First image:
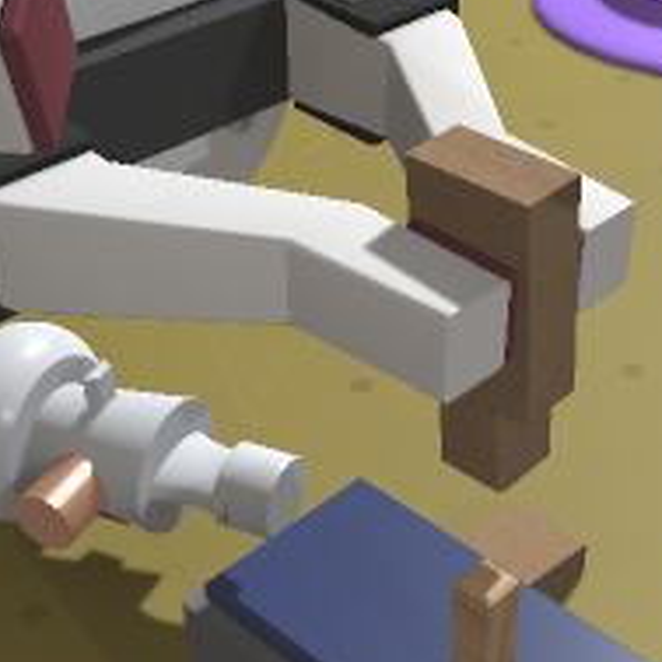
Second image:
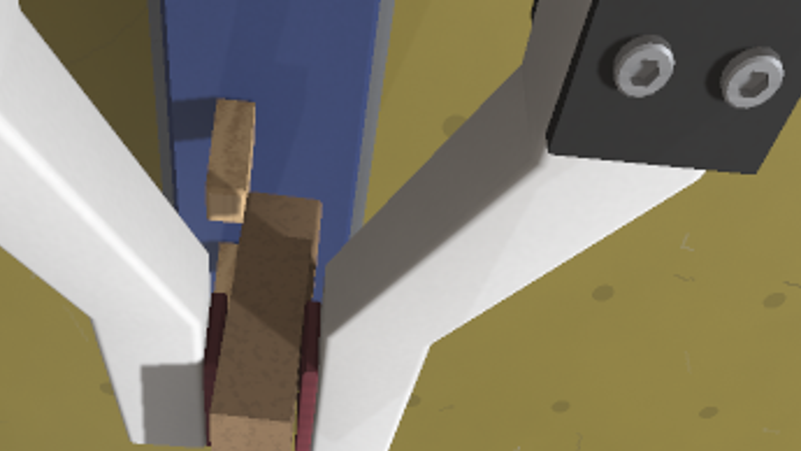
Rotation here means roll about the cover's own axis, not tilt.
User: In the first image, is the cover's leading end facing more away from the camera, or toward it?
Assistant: Away
